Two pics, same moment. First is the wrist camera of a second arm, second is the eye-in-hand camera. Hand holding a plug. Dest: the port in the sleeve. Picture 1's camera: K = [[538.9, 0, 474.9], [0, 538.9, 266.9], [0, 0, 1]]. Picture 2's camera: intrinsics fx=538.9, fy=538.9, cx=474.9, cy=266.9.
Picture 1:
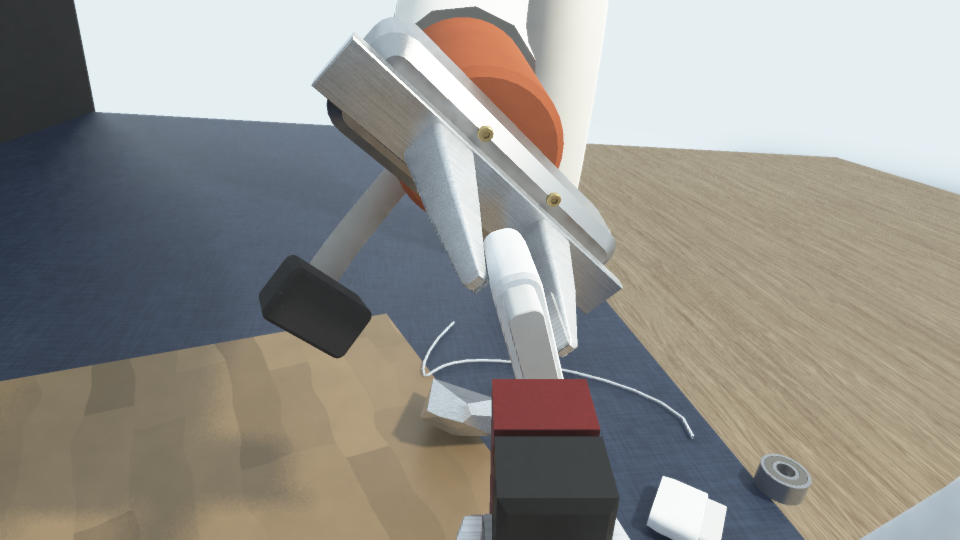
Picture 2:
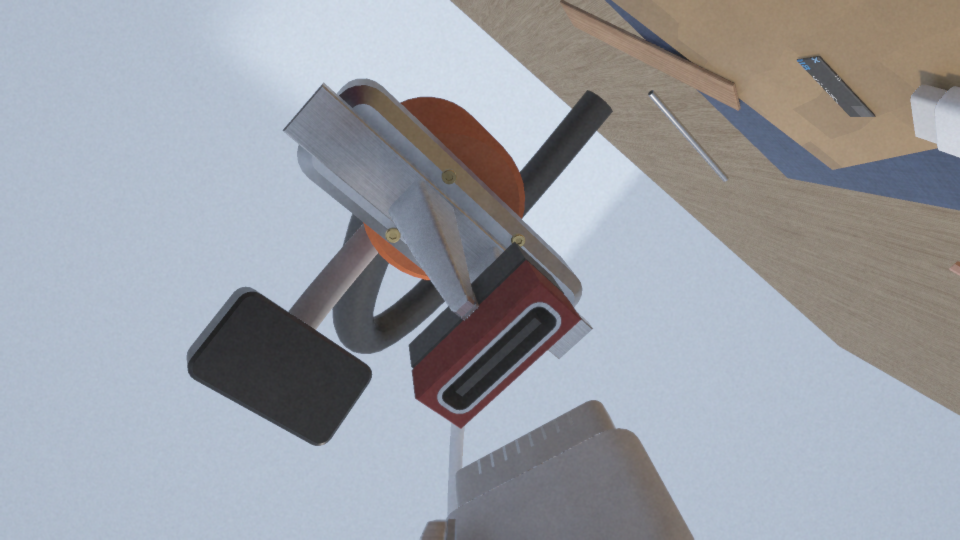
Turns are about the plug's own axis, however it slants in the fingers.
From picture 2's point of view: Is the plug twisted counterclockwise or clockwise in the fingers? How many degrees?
counterclockwise, 30.5°
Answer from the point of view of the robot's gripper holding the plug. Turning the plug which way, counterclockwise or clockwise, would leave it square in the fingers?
clockwise
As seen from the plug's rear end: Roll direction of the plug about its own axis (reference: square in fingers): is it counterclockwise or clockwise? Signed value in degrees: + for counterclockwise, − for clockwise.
30.5
